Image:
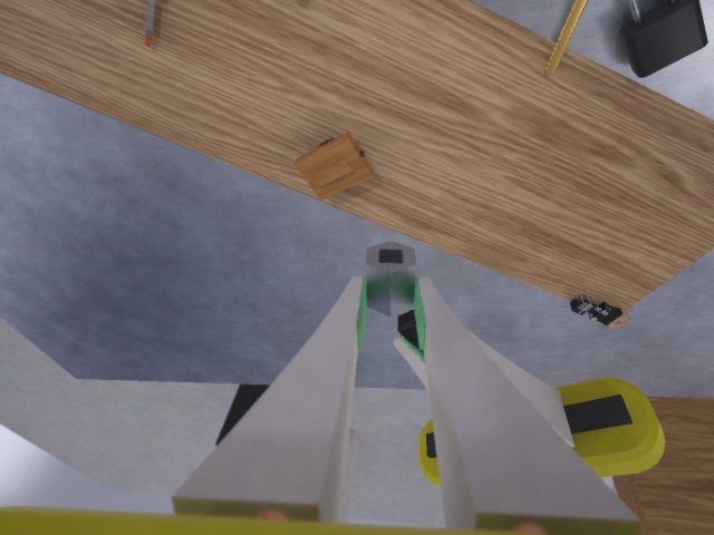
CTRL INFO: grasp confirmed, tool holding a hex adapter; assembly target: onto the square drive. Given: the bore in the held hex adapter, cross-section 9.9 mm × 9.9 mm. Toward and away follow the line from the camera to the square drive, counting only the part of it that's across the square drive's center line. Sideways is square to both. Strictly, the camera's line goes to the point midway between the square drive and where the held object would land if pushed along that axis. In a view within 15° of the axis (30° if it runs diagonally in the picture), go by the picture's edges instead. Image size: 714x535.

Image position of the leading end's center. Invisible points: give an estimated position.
(390, 299)
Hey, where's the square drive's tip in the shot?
(404, 318)
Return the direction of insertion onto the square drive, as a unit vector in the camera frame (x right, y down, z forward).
[0.63, 0.58, 0.52]
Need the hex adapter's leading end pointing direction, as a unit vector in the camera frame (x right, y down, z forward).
[0.03, 0.80, 0.59]
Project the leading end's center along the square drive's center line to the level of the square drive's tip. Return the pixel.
(406, 314)
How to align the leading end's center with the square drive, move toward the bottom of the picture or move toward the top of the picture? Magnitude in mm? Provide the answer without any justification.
down, 2.2 mm
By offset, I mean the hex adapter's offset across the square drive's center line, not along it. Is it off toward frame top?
Yes
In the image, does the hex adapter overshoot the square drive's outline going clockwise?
No.
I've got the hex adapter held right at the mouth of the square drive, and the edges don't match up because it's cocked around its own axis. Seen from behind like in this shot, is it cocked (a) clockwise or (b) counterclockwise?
b
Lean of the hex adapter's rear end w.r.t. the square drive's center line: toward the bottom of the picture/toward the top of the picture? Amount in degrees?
up, 35 degrees
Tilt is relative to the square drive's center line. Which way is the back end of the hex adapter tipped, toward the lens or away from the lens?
Toward the lens
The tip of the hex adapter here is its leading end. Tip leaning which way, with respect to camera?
Away from the camera.
